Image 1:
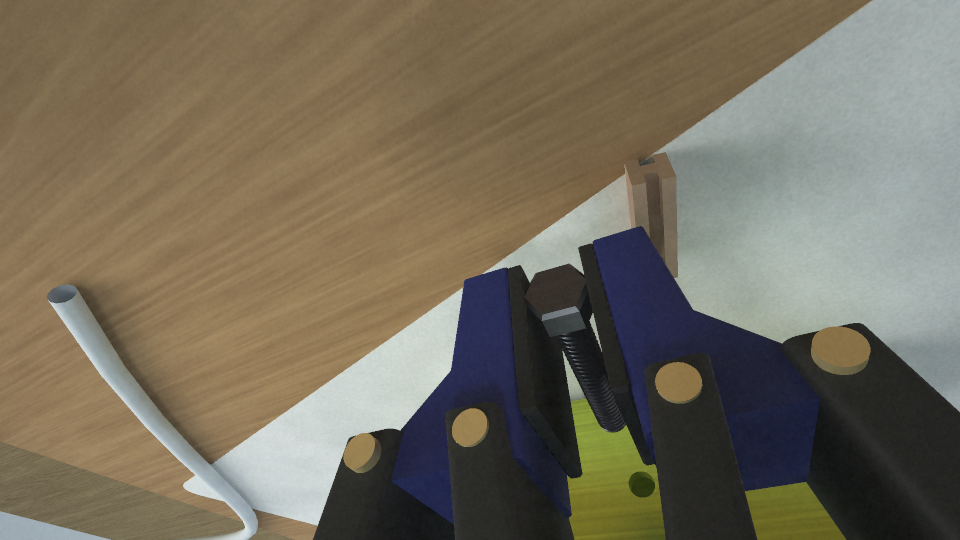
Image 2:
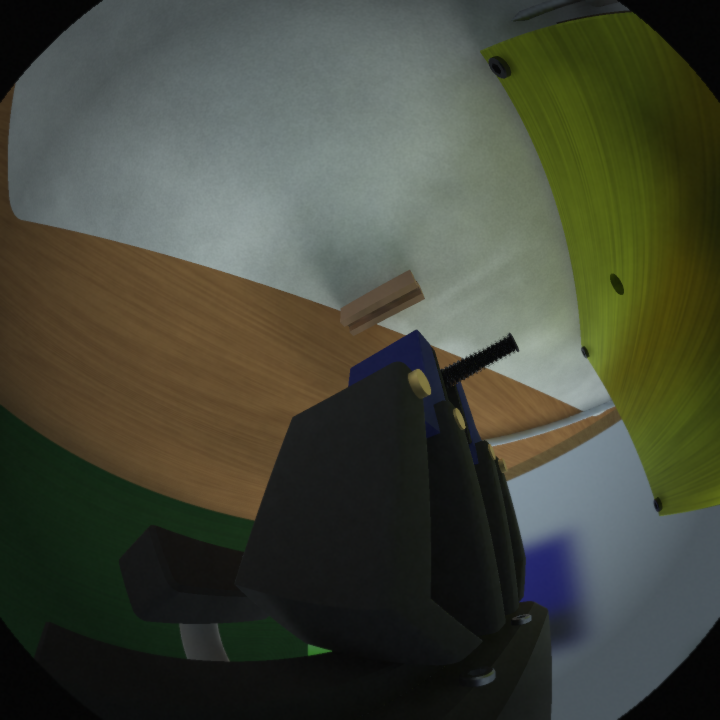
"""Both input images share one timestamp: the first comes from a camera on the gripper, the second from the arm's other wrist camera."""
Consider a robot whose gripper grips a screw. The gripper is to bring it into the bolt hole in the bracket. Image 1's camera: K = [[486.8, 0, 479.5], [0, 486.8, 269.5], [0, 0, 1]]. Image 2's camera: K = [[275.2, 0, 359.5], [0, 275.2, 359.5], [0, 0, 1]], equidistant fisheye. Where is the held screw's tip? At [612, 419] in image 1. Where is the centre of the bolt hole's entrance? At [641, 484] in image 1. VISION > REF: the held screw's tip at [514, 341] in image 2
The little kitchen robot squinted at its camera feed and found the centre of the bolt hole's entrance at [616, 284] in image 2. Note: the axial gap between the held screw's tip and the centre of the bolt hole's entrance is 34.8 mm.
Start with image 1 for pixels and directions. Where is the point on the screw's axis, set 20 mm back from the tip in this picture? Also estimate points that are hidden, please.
[590, 370]

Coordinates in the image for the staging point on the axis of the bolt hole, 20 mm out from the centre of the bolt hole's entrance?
[626, 452]

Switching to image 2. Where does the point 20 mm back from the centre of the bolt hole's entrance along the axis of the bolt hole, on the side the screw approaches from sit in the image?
[562, 318]

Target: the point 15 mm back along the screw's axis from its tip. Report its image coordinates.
[466, 367]

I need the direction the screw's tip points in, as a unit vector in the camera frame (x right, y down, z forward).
[0.78, -0.45, -0.43]

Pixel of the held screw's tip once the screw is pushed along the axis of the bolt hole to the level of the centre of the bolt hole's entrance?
[614, 282]

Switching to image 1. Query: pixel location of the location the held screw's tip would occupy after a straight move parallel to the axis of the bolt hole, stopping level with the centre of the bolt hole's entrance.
[640, 480]

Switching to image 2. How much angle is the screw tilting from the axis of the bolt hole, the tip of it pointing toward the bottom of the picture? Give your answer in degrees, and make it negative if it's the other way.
0

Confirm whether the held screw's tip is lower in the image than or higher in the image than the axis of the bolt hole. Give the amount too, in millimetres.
0.8 mm higher

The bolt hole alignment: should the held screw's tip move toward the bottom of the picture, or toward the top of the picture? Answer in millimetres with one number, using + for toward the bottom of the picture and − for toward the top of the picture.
+0.8
